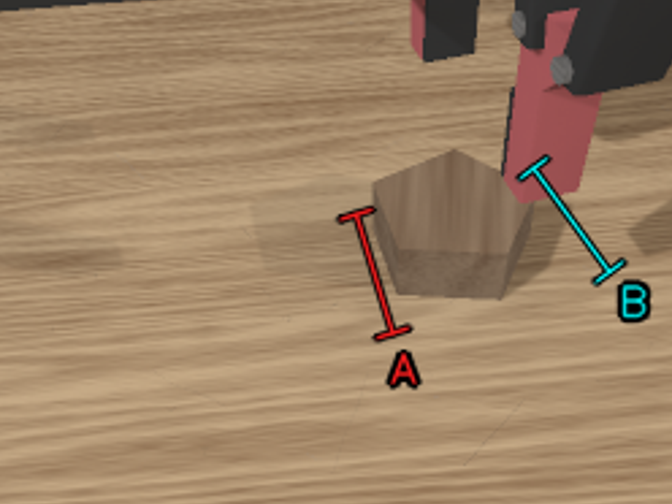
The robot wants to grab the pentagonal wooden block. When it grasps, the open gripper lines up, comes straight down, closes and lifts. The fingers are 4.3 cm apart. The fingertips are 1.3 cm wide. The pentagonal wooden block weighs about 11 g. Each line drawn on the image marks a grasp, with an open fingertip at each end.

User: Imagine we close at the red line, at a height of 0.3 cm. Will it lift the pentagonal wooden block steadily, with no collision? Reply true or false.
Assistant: false
